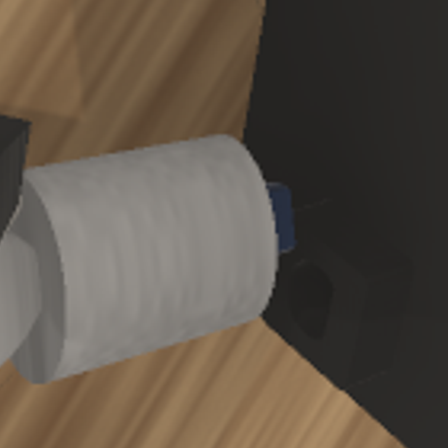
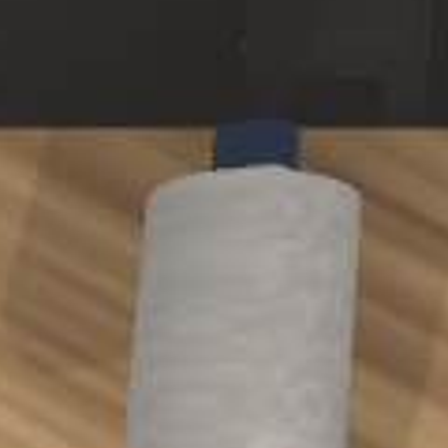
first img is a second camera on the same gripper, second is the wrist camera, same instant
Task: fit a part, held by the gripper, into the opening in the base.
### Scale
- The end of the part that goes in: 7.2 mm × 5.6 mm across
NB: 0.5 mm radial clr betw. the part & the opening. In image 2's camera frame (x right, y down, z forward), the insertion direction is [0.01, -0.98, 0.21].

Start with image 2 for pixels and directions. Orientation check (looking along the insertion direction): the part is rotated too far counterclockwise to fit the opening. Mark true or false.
True
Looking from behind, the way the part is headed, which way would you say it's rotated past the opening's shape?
Counterclockwise.
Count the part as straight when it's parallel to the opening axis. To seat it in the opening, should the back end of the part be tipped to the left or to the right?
right
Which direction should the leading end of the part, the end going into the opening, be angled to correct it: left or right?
left
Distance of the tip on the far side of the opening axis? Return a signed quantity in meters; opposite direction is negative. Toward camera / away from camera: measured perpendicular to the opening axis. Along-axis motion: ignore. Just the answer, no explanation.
+0.0065
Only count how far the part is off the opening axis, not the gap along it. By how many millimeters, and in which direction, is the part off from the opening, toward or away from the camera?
6.5 mm away from the camera
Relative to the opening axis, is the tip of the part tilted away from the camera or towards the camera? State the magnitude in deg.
Towards, 0.3°
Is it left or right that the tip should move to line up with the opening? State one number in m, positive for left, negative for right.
-0.0063
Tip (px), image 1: [280, 216]
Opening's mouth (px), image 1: [312, 301]
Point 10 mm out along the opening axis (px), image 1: [232, 329]
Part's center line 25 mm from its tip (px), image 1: [63, 268]
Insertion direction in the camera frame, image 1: [0.72, -0.14, 0.68]
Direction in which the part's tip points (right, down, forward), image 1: [0.71, -0.09, 0.70]
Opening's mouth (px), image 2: [338, 91]
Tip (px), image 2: [259, 130]
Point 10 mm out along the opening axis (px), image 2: [337, 212]
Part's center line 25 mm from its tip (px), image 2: [234, 427]
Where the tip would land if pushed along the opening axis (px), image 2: [259, 124]
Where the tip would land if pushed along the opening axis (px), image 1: [284, 215]
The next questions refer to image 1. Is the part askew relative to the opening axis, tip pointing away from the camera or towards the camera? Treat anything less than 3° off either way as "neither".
neither
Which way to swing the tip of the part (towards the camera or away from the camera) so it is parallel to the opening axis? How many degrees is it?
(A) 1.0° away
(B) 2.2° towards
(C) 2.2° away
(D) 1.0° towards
B
